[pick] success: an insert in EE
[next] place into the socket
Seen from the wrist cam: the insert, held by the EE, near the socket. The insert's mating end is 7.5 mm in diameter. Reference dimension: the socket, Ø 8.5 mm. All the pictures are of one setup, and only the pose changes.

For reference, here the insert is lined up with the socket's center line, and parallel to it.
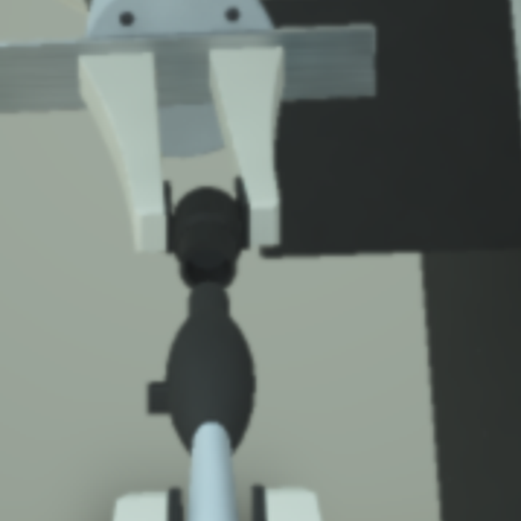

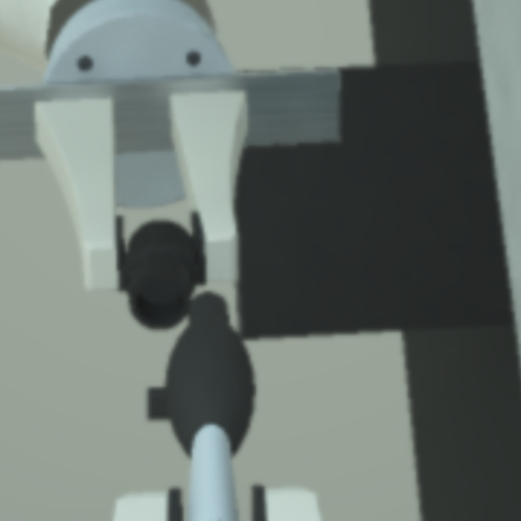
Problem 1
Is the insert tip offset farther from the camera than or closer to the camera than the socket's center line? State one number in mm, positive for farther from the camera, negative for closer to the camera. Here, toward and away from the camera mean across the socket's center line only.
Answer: 1.6

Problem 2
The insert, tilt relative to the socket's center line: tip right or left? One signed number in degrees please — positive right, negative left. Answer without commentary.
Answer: 2
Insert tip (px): (208, 309)
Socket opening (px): (159, 301)
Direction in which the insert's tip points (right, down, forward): [-0.02, -0.22, 0.97]
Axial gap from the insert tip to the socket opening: 0.3 mm

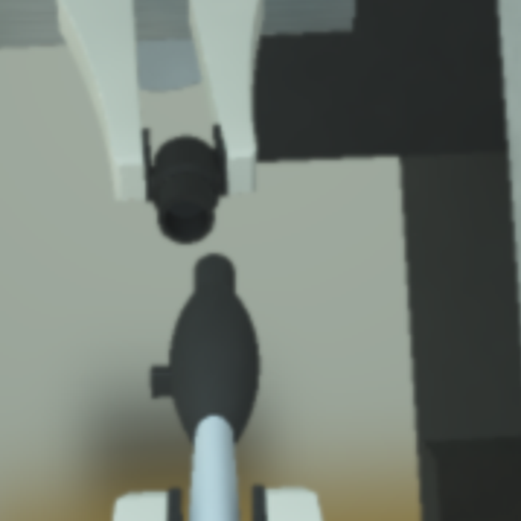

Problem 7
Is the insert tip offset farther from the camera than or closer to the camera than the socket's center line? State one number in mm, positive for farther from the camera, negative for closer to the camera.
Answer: -0.3

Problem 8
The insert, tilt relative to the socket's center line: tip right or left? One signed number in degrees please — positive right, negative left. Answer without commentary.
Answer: 2
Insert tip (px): (214, 269)
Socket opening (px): (186, 219)
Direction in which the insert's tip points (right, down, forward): [0.00, -0.37, 0.93]
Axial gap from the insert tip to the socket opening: 18.1 mm

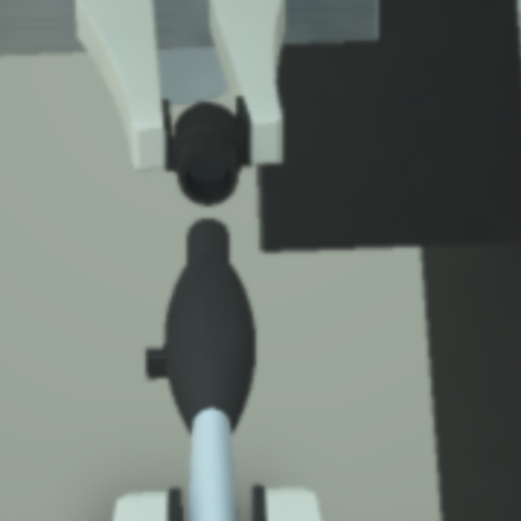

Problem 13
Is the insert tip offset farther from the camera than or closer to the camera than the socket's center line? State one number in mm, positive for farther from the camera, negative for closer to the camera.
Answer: 5.7
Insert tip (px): (208, 233)
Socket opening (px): (208, 178)
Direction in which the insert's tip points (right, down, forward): [-0.02, -0.50, 0.86]
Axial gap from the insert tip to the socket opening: 11.2 mm

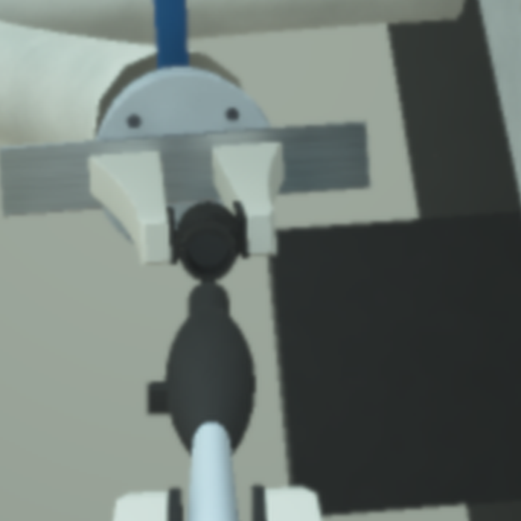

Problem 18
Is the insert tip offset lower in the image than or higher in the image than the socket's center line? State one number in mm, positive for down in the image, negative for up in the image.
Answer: 2.2

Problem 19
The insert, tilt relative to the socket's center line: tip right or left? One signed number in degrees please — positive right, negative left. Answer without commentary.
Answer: -1
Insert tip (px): (208, 299)
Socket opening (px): (207, 255)
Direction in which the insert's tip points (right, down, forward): [-0.02, -0.26, 0.97]

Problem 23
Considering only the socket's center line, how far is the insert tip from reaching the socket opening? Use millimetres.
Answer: Unclear from nearly end-on: about 17 to 39 mm. A side view would settle it.

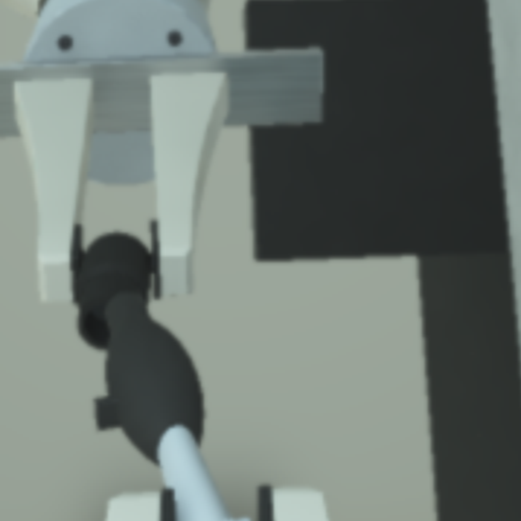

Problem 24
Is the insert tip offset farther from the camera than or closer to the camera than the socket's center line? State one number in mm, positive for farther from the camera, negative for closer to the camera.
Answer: -4.1

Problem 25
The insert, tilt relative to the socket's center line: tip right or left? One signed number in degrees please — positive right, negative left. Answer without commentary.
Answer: -14
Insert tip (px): (125, 309)
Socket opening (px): (107, 324)
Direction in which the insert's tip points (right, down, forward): [-0.27, -0.23, 0.94]
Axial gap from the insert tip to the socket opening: 1.2 mm

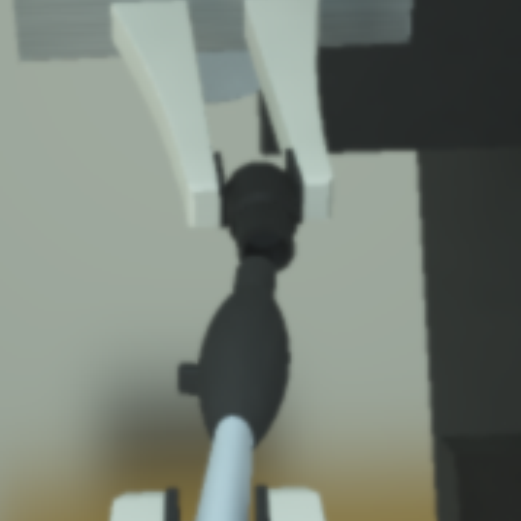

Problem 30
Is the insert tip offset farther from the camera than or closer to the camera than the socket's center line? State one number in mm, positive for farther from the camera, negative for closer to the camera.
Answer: -3.6

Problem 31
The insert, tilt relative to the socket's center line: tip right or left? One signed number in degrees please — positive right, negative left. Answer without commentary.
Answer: 8
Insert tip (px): (256, 272)
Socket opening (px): (266, 250)
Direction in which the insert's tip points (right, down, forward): [0.12, -0.36, 0.93]
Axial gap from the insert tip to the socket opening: 12.1 mm

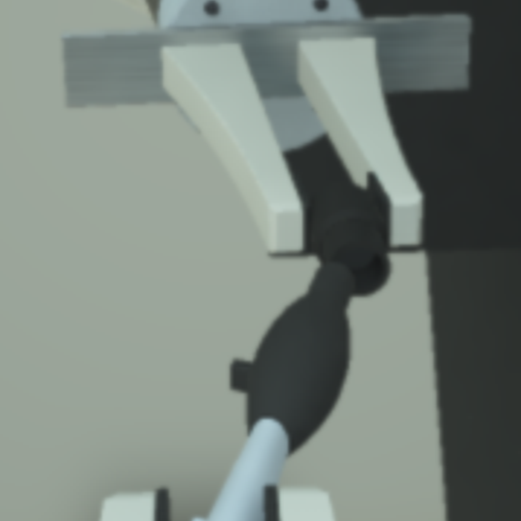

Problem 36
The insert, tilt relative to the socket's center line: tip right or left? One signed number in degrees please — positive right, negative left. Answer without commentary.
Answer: 21
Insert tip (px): (335, 279)
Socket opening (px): (360, 269)
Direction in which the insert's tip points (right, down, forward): [0.33, -0.35, 0.88]
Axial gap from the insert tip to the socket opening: 2.9 mm
